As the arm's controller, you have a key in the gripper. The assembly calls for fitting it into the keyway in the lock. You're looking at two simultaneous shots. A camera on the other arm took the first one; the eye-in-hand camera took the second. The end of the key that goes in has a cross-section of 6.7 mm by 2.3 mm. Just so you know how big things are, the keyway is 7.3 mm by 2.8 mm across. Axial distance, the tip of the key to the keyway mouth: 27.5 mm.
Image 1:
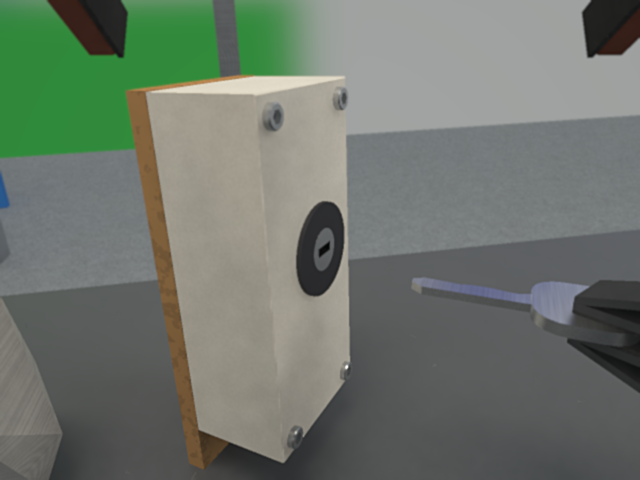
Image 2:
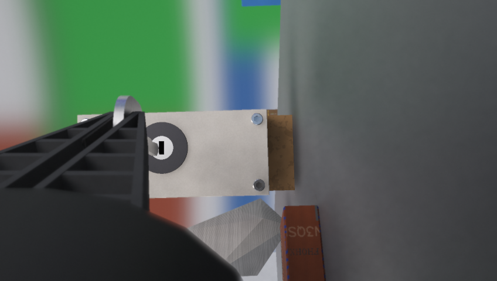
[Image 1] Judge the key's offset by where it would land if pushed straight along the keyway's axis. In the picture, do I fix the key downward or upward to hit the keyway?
Fix it upward in the picture.
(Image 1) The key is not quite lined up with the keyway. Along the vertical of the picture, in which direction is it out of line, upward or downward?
Downward
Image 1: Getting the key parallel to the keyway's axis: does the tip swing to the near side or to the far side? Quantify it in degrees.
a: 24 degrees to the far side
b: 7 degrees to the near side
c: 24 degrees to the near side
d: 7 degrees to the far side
d
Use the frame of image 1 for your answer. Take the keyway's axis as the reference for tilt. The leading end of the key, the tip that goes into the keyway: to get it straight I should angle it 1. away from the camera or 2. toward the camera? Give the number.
1
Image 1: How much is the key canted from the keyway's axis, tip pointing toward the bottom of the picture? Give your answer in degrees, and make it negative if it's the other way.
1
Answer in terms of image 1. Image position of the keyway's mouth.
(324, 249)
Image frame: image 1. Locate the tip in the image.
(412, 283)
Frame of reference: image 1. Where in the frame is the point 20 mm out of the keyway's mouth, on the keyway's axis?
(388, 260)
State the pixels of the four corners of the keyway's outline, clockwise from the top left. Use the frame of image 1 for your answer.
(318, 249), (329, 240), (330, 249), (318, 258)
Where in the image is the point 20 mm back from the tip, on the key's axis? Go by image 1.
(490, 295)
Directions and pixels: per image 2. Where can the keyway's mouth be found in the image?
(161, 147)
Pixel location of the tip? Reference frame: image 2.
(156, 149)
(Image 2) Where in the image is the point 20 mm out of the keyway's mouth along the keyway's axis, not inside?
(150, 146)
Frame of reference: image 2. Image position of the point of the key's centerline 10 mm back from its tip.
(150, 146)
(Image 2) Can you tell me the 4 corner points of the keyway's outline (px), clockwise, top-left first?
(158, 141), (164, 141), (164, 154), (159, 154)
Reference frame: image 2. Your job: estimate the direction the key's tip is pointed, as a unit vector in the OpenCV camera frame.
[-0.01, 0.18, 0.98]
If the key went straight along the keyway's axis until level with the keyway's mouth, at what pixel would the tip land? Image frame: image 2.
(170, 151)
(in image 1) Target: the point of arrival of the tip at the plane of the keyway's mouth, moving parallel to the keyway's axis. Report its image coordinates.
(321, 266)
